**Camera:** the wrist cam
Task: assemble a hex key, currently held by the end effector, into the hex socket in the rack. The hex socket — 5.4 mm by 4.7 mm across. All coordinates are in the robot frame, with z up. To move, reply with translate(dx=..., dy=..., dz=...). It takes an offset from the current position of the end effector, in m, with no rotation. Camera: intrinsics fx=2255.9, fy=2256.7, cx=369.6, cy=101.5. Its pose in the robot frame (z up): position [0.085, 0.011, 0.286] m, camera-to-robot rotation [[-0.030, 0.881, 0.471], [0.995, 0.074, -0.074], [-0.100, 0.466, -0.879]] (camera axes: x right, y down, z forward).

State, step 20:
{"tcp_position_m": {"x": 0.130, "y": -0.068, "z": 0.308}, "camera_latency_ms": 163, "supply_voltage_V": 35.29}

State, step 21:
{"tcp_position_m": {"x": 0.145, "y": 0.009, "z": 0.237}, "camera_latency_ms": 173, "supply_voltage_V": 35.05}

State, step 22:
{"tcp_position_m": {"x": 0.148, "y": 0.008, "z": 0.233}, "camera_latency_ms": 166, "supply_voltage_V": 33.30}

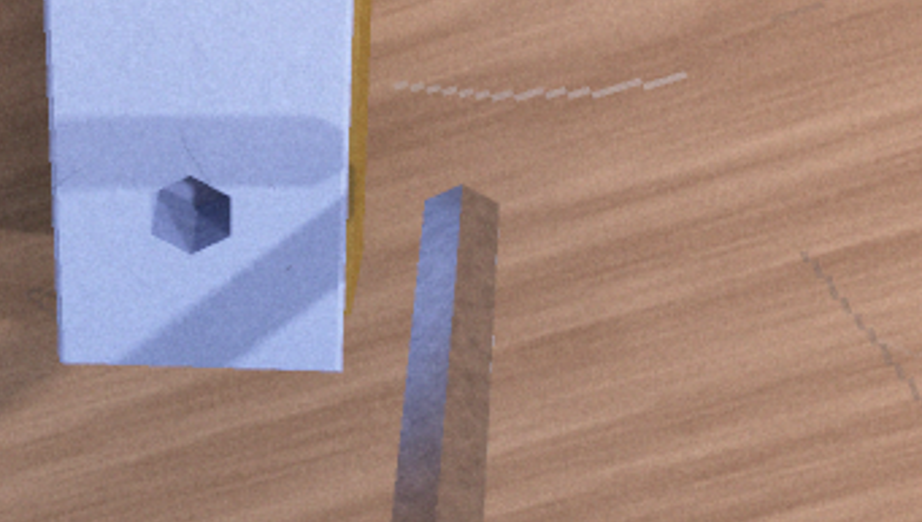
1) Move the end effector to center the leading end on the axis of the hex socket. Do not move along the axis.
translate(dx=0.005, dy=-0.015, dz=0.001)
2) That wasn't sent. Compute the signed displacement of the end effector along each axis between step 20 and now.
{"x": 0.018, "y": 0.076, "z": -0.075}
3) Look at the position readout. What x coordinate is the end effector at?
0.148 m
